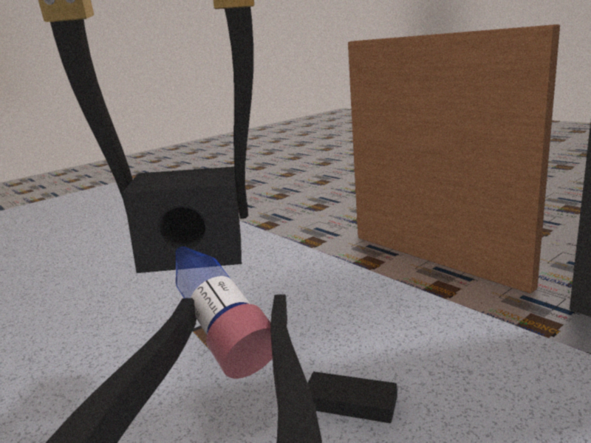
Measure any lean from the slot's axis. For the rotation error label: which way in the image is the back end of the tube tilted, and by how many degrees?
Right, 32°

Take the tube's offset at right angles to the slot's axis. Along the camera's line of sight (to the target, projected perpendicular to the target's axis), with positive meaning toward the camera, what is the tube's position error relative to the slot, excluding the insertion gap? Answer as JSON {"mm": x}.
{"mm": -5}

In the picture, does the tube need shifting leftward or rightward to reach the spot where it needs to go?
It needs shifting leftward.

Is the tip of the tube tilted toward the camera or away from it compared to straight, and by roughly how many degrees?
Toward the camera, 9°
